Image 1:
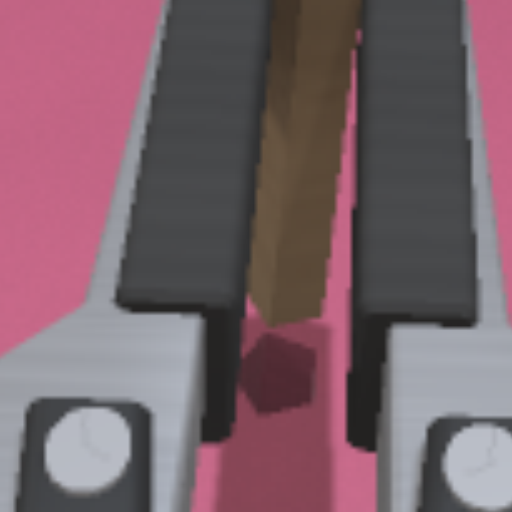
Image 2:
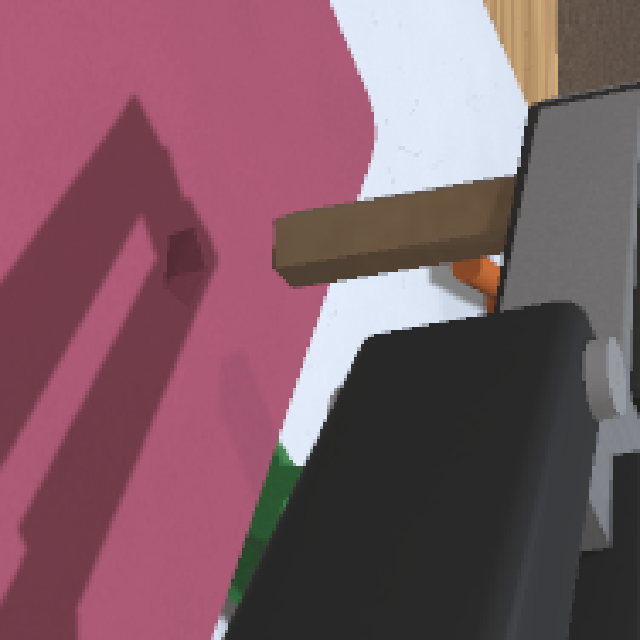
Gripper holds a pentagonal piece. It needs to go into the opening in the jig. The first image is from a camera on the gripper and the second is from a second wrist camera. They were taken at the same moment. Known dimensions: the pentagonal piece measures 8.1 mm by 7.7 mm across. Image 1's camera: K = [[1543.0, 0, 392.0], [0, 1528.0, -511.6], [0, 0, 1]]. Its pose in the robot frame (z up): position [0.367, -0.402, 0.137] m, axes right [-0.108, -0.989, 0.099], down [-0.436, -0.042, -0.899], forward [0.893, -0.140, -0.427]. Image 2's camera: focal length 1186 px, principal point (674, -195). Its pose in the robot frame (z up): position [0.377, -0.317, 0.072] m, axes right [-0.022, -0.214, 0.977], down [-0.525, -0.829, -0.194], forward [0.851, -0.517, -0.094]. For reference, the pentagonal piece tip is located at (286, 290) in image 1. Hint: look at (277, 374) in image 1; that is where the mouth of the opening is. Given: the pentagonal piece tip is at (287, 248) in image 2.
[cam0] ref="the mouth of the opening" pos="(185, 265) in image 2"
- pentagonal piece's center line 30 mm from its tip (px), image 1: (311, 49)
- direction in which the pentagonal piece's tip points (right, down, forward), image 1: [-0.10, 0.90, 0.43]
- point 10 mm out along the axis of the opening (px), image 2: (271, 251)
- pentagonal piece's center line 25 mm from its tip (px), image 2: (508, 211)
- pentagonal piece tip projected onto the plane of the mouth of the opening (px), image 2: (185, 265)
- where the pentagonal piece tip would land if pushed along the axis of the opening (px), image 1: (277, 373)

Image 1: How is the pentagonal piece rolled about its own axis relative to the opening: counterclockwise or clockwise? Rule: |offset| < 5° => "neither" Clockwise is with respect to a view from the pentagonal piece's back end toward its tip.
neither

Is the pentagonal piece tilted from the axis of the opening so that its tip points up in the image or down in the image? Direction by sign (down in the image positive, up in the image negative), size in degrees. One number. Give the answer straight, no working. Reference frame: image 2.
0
